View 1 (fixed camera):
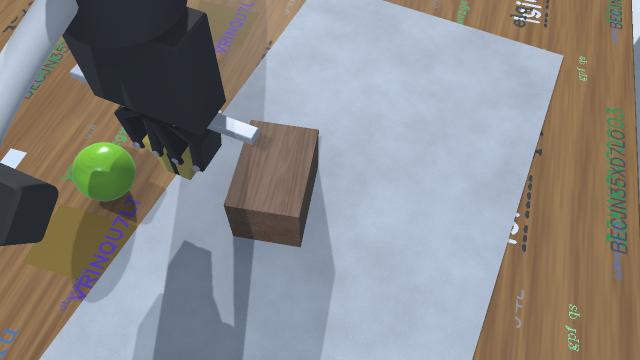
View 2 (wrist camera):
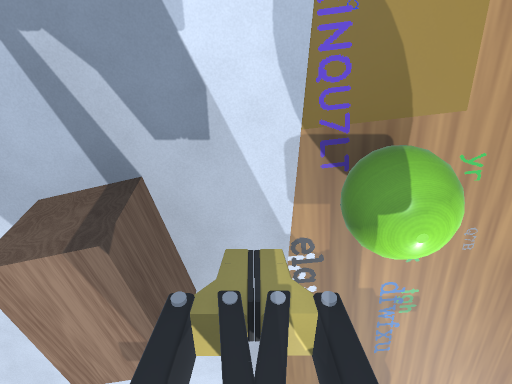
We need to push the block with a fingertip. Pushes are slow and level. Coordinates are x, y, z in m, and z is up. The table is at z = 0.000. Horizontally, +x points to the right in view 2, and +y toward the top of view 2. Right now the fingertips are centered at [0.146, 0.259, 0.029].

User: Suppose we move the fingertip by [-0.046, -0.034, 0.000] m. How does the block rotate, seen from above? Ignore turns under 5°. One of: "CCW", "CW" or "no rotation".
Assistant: CW
